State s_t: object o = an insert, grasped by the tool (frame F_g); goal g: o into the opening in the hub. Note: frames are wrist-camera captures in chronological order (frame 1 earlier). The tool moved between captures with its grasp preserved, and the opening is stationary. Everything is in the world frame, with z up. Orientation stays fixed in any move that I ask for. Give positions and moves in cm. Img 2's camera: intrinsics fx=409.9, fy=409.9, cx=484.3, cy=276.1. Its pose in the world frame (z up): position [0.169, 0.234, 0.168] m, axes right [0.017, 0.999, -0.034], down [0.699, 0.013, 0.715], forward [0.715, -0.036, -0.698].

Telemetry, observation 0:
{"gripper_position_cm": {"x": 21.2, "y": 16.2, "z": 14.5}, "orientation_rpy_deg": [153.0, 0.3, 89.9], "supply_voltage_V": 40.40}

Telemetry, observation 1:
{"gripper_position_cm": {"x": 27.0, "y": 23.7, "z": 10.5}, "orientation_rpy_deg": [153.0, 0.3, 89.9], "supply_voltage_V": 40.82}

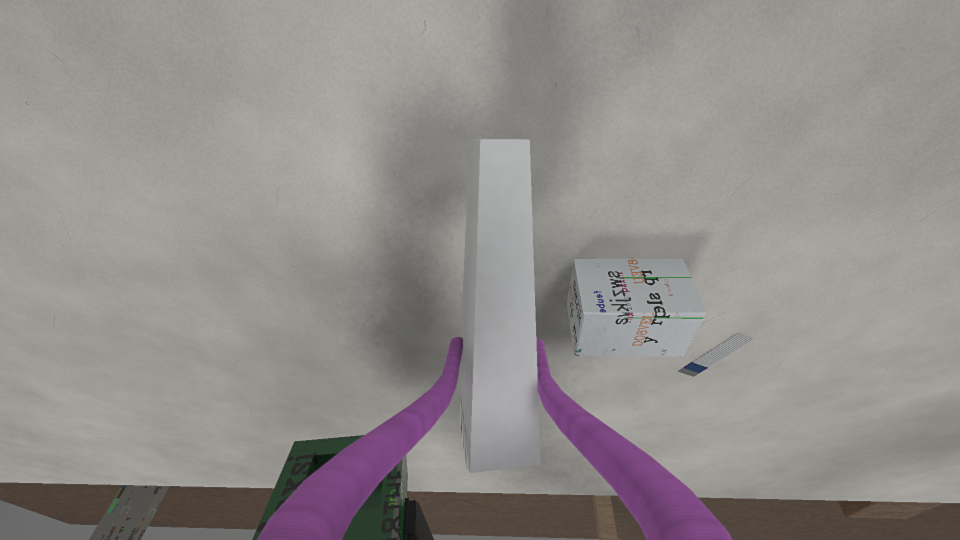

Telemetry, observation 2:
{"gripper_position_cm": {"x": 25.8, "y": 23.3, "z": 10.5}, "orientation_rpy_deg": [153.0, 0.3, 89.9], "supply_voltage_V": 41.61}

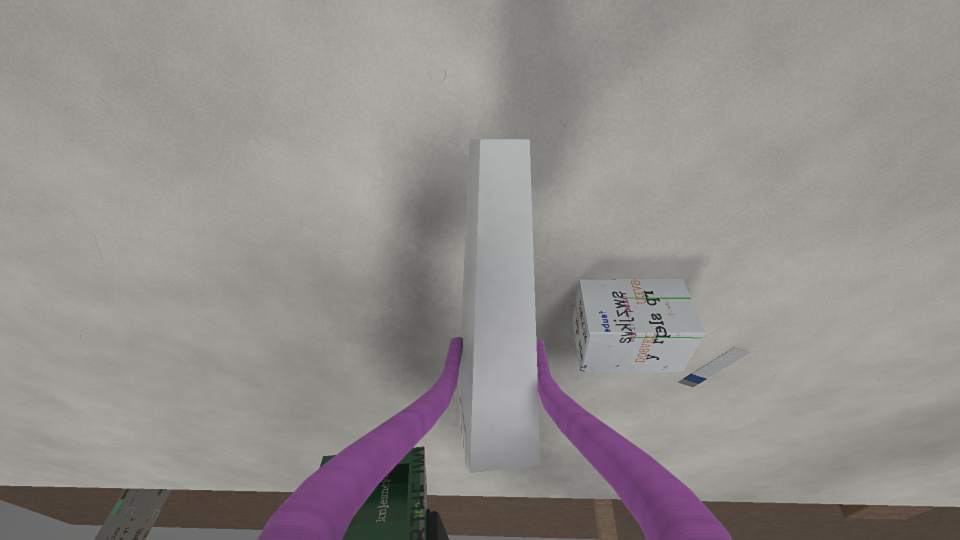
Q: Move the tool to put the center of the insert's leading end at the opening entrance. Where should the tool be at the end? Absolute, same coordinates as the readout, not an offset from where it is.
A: {"x": 26.6, "y": 20.1, "z": 11.6}
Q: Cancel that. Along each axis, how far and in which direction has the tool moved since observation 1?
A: {"x": -1.2, "y": -0.4, "z": 0.0}
